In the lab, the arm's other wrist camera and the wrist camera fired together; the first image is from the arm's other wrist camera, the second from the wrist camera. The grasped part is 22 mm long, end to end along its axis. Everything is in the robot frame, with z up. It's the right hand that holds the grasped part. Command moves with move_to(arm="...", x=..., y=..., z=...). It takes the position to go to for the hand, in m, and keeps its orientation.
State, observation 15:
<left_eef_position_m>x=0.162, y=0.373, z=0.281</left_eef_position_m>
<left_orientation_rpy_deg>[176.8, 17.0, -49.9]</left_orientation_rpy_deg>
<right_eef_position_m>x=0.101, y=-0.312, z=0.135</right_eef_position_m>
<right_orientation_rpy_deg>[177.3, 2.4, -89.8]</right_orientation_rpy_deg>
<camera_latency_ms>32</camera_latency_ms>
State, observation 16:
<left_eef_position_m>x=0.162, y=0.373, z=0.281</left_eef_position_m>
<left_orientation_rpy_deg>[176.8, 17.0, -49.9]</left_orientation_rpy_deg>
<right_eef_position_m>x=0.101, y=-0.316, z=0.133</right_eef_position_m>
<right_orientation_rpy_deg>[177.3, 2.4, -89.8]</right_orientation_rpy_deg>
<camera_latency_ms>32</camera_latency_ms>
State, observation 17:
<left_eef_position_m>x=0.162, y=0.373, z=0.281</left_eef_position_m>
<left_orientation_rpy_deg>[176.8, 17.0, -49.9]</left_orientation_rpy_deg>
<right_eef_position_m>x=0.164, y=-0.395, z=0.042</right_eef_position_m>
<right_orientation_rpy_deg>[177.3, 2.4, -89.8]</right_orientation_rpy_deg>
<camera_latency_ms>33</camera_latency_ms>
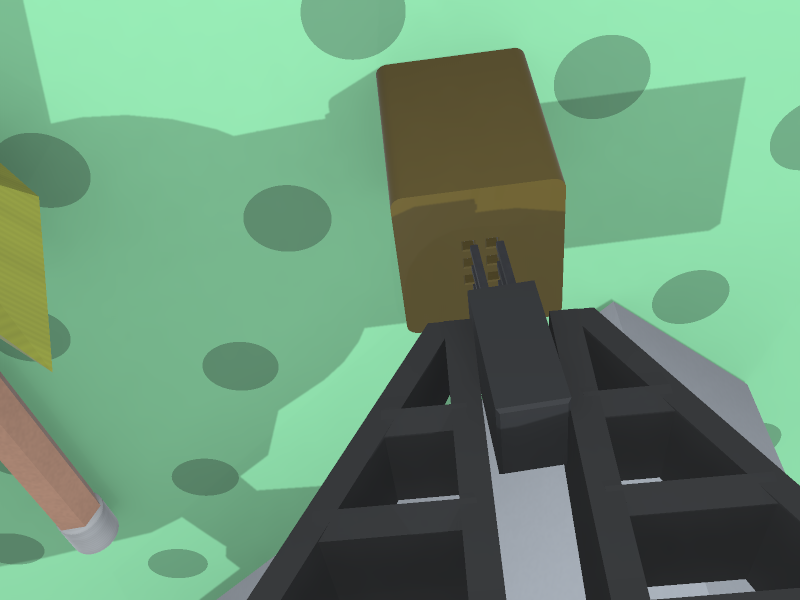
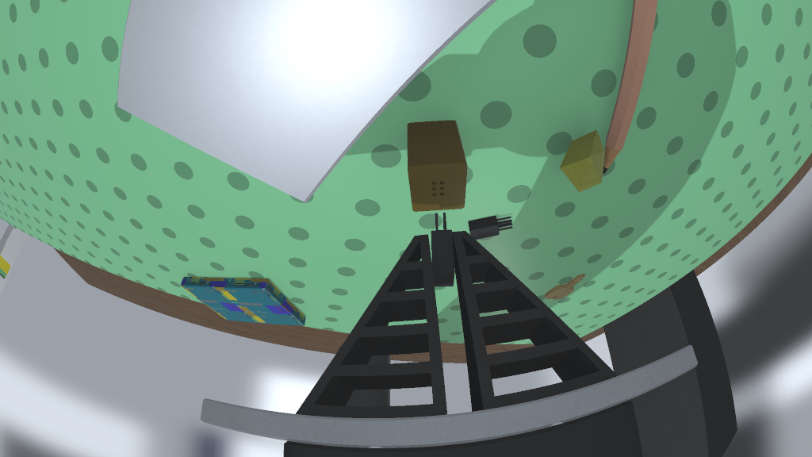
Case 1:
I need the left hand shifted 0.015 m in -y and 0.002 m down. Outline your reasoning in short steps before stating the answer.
Now at x=0.162, y=0.373, z=0.281
Move by x=0.000, y=-0.015, z=-0.002
x: 0.162 + 0.000 = 0.162
y: 0.373 - 0.015 = 0.358
z: 0.281 - 0.002 = 0.279
Answer: move_to(arm="left", x=0.162, y=0.358, z=0.279)
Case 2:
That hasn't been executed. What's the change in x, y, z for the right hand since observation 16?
x=0.063, y=-0.079, z=-0.091
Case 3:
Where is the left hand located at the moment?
x=0.162, y=0.373, z=0.281
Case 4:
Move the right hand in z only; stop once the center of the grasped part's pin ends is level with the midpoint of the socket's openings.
move_to(arm="right", x=0.164, y=-0.395, z=0.035)
